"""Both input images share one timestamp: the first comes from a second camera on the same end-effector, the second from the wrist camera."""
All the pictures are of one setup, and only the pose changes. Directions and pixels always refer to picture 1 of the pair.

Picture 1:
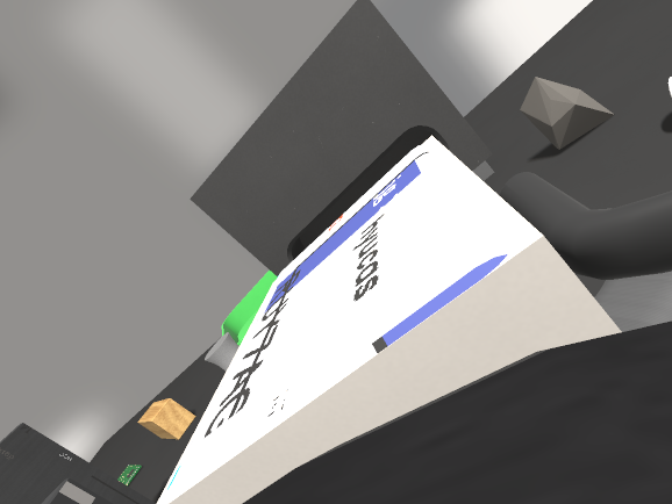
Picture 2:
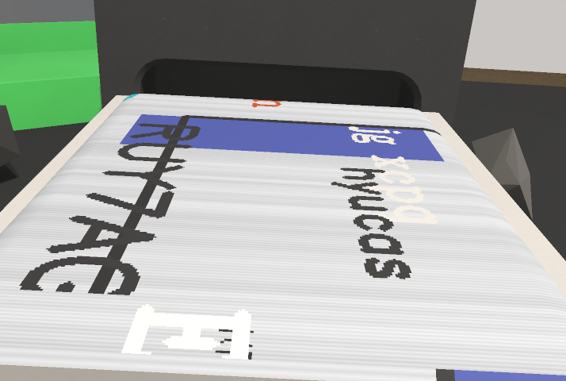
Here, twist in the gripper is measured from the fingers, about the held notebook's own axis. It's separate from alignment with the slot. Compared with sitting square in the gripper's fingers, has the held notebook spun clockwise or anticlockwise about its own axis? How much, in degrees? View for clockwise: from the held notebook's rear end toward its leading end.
clockwise, 1°

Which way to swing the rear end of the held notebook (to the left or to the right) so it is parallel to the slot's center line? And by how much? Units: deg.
0°

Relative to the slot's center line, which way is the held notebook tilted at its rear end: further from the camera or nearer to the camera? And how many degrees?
0°
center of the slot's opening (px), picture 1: [363, 210]
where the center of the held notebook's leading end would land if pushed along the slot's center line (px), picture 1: [362, 211]

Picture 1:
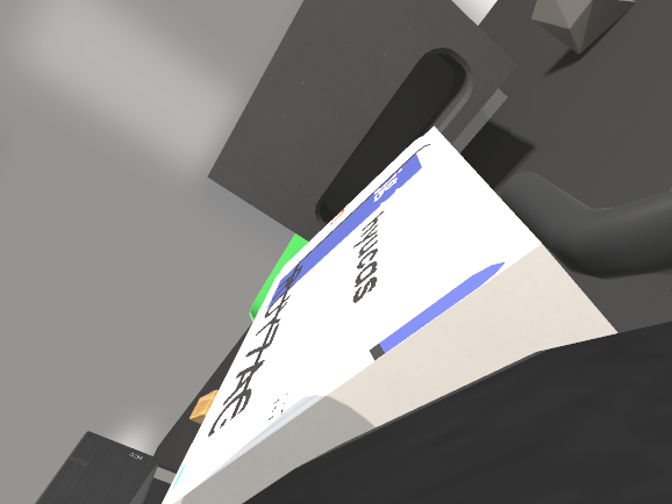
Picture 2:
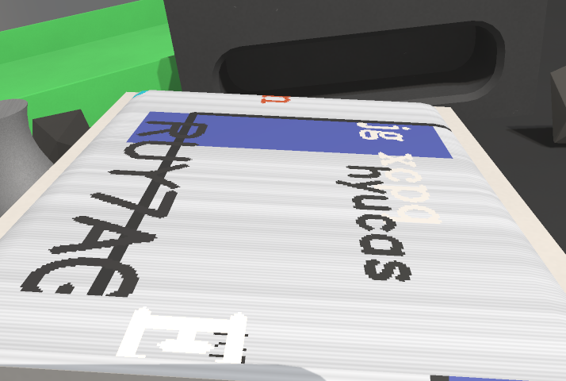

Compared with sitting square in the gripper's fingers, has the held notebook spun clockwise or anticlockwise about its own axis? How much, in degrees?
0°

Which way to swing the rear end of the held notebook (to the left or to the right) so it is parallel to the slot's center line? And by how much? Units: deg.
right, 4°

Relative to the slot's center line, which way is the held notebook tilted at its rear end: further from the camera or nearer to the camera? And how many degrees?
nearer, 3°
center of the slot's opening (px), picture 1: [387, 154]
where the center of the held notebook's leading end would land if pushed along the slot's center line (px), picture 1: [359, 198]

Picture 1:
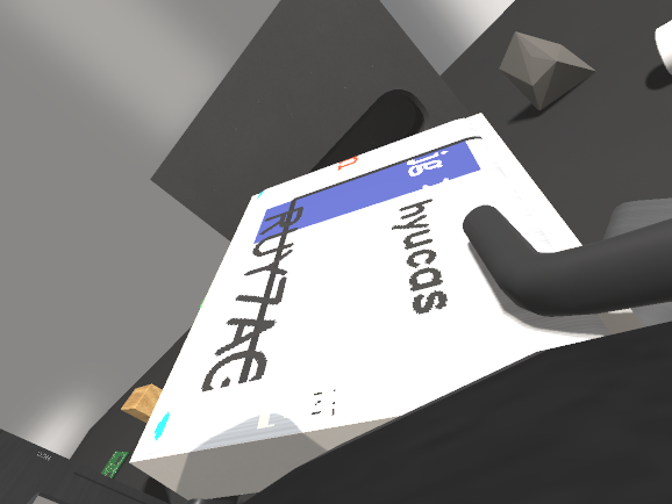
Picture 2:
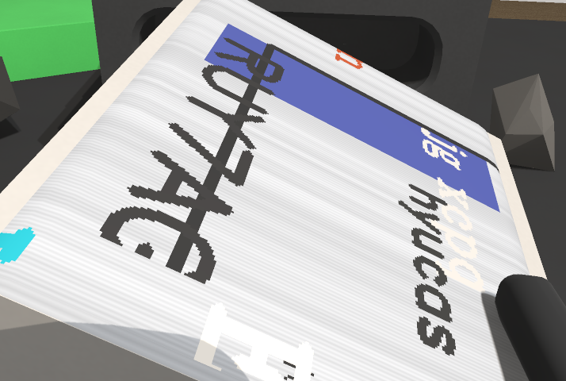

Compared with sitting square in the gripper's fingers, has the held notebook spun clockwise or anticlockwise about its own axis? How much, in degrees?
clockwise, 24°

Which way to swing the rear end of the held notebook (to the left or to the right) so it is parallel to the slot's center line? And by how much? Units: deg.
right, 2°

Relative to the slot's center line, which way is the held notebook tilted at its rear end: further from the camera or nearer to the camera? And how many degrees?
further, 9°
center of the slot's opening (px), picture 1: [339, 184]
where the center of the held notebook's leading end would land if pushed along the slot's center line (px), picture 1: [361, 162]

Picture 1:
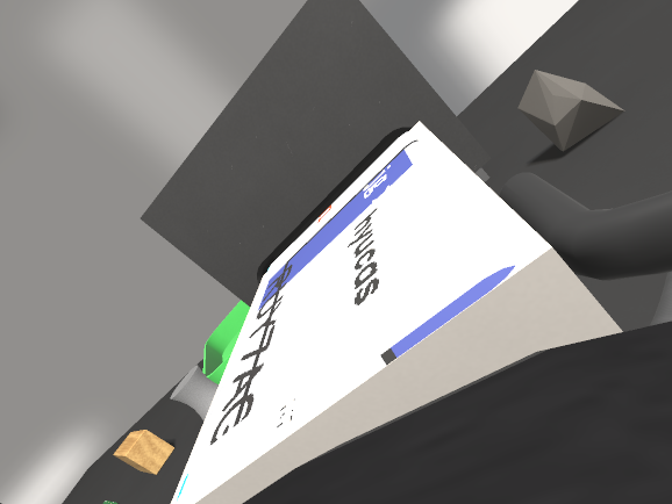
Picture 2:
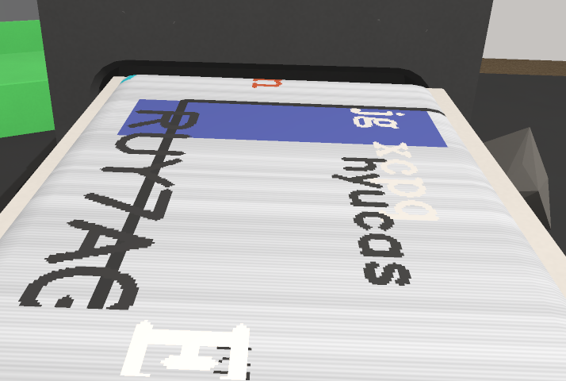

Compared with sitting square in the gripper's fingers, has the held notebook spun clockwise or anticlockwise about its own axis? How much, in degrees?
0°

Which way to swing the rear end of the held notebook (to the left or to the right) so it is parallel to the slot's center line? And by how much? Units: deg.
left, 2°

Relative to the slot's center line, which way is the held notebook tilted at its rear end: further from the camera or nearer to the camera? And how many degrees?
further, 4°
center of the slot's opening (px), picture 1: [342, 226]
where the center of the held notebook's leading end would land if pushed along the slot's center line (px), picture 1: [349, 221]

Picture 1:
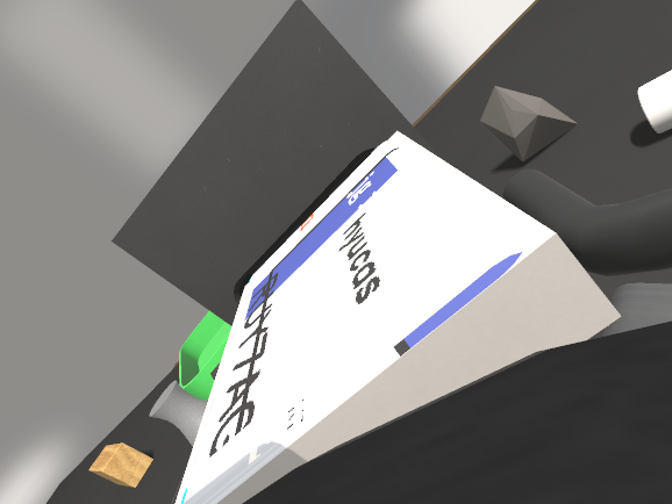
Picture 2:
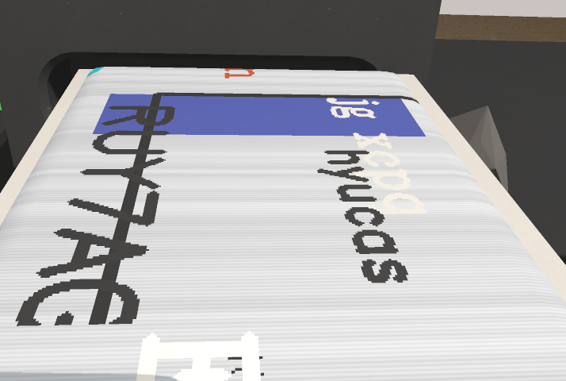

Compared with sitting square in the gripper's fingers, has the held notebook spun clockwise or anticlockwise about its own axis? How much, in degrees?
clockwise, 1°

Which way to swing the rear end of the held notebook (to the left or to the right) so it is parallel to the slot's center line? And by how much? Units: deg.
left, 3°

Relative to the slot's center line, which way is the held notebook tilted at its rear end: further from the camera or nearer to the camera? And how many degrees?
further, 1°
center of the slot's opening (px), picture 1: [317, 243]
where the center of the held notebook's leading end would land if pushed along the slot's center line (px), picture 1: [330, 228]

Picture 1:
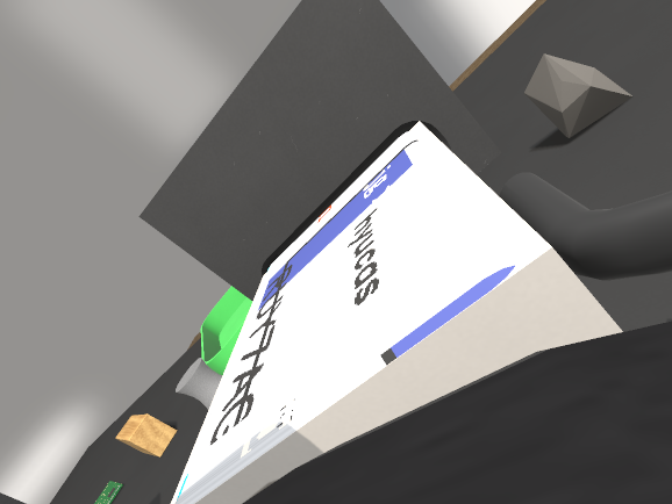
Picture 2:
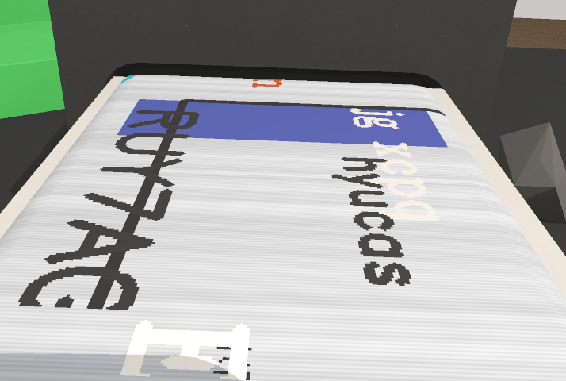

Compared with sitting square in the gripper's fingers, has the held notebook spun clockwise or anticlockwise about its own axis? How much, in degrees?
0°

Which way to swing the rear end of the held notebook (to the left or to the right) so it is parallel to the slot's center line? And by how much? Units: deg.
0°

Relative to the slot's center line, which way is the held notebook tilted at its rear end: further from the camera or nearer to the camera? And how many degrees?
0°
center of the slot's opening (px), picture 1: [349, 222]
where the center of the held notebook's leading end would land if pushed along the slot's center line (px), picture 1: [349, 222]
